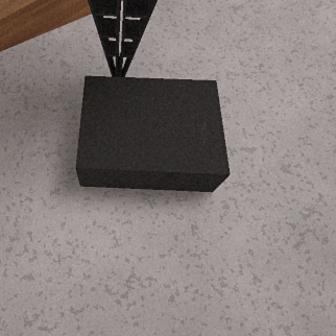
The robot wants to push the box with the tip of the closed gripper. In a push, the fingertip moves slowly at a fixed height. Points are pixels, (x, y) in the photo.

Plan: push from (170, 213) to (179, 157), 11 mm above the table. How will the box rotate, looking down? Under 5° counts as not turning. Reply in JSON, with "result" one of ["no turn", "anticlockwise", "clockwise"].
{"result": "anticlockwise"}
